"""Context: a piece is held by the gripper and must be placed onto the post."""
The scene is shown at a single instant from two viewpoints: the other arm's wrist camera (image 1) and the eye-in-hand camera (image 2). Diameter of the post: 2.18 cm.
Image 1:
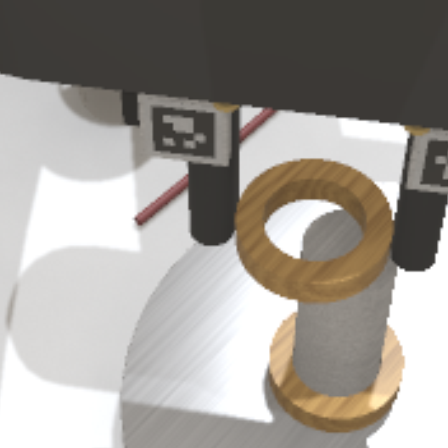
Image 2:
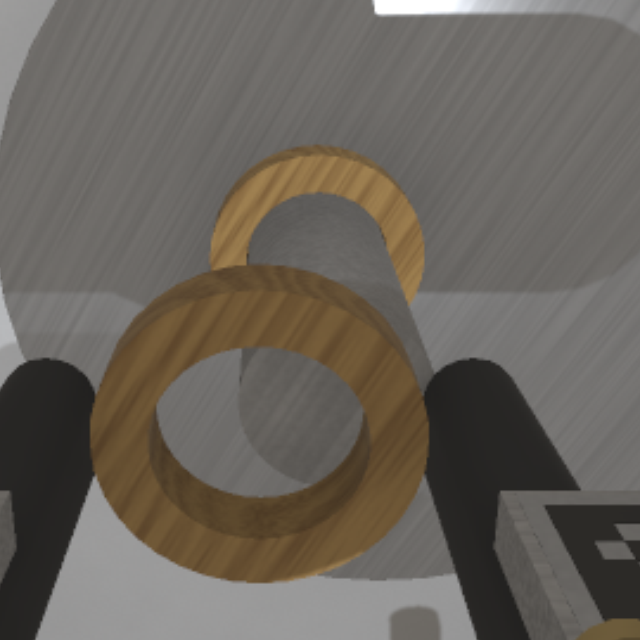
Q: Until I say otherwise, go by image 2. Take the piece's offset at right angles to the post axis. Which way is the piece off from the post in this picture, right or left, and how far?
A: Left, 8.5 mm

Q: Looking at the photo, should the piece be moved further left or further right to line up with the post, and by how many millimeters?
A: Further right, 8.5 mm
